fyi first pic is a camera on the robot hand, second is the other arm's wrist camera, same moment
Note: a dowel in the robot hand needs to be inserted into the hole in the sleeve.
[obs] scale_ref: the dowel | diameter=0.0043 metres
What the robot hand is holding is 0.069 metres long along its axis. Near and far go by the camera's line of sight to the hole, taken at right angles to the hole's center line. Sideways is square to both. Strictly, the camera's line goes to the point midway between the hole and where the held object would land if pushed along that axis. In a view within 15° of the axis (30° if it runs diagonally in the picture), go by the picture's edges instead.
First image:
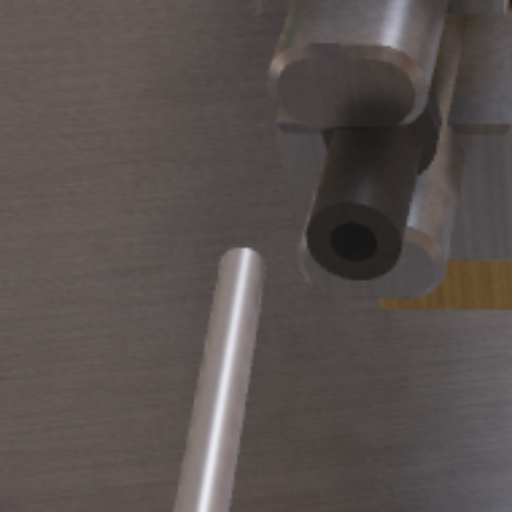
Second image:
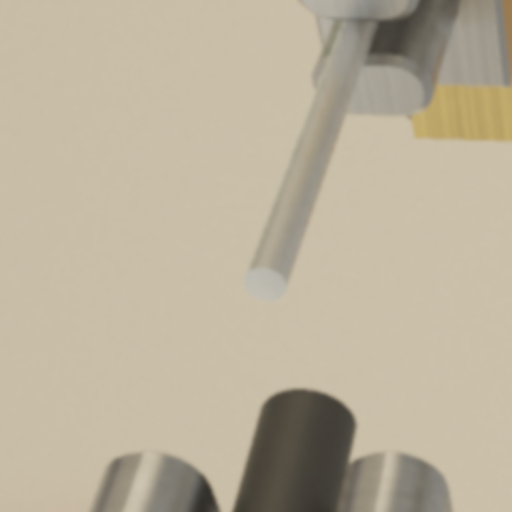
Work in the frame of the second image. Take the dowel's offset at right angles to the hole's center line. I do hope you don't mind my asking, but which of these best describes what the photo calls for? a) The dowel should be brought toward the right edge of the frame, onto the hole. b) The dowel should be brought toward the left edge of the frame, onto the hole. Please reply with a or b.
a
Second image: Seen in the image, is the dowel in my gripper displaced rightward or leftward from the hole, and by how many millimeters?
Leftward, 8 mm
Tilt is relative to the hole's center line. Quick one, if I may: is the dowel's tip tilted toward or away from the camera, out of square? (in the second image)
Toward
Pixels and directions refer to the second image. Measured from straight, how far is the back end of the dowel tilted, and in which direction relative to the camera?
5°, away from the camera
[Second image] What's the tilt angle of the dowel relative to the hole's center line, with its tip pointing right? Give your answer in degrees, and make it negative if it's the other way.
-2
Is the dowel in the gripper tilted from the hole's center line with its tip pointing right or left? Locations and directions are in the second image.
left
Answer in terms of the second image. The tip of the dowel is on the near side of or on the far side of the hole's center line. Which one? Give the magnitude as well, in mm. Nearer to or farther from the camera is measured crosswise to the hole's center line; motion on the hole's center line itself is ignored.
near side, 6 mm
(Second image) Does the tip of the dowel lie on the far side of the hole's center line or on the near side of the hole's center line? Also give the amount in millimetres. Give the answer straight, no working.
near side, 6 mm
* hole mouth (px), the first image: (353, 242)
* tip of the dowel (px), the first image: (243, 266)
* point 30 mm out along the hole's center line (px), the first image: (306, 432)
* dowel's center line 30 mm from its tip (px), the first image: (207, 474)
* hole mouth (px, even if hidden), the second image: (308, 420)
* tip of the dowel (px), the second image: (265, 284)
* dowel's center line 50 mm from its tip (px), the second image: (352, 46)
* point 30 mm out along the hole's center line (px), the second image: (356, 227)
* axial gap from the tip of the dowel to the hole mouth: 11 mm
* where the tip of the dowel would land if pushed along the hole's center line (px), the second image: (241, 363)
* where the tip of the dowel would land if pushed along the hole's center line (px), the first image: (264, 201)
